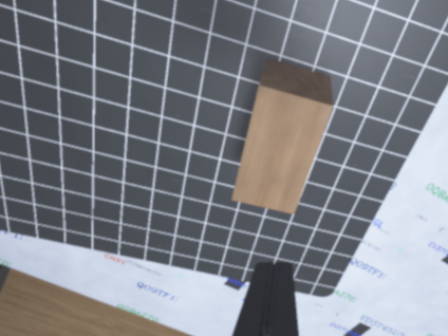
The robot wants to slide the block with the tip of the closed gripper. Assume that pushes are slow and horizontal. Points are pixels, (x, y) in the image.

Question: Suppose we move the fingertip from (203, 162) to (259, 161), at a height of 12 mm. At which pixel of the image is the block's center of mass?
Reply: (281, 137)

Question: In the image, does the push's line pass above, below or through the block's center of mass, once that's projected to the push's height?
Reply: Below it

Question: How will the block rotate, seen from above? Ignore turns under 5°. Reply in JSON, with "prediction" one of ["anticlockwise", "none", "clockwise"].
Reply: {"prediction": "anticlockwise"}
